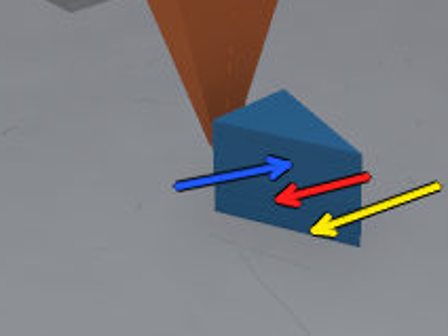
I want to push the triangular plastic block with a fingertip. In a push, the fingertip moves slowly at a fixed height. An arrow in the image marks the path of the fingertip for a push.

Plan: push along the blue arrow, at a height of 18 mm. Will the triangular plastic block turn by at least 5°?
Yes.
